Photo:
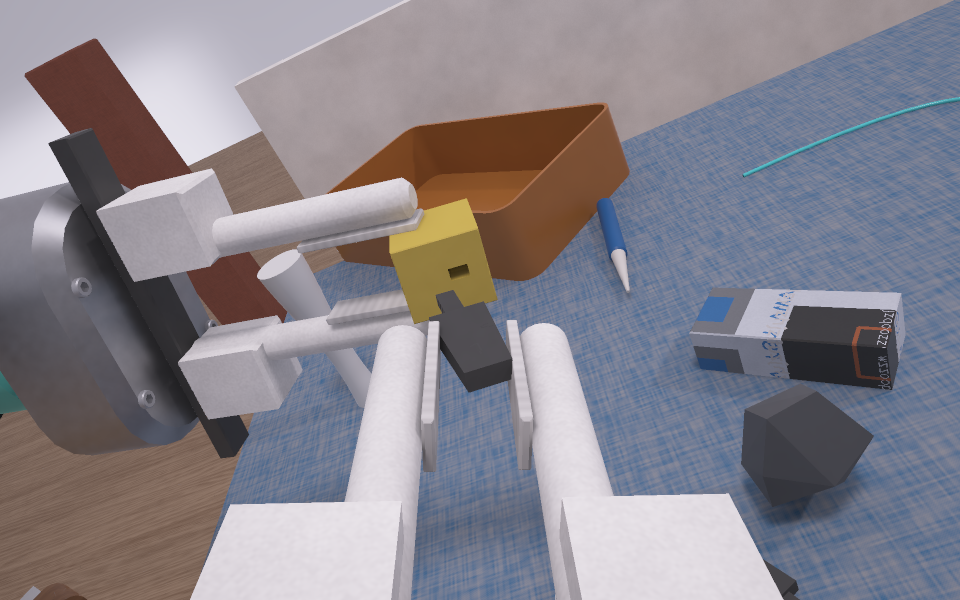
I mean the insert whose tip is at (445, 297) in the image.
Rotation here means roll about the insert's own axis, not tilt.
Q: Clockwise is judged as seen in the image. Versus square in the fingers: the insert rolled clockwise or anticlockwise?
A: Anticlockwise

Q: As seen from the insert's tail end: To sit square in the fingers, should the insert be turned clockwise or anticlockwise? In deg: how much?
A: 11 deg clockwise

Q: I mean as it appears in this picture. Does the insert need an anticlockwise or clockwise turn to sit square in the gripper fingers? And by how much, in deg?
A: 11 deg clockwise
